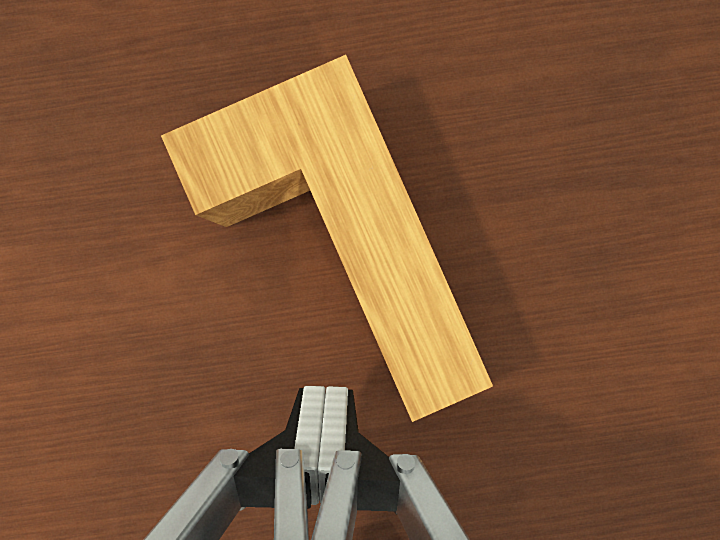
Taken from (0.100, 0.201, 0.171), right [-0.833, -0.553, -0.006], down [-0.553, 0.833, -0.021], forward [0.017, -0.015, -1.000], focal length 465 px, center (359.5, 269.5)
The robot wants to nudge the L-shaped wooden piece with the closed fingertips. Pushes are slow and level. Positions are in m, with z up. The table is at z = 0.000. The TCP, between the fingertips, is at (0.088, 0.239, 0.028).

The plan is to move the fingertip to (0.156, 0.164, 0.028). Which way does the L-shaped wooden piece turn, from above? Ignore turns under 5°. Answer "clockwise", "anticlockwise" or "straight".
clockwise

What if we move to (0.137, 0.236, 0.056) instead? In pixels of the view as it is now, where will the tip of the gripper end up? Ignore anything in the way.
(159, 314)

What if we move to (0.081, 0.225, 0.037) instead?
(370, 387)

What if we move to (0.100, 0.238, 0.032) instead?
(294, 383)
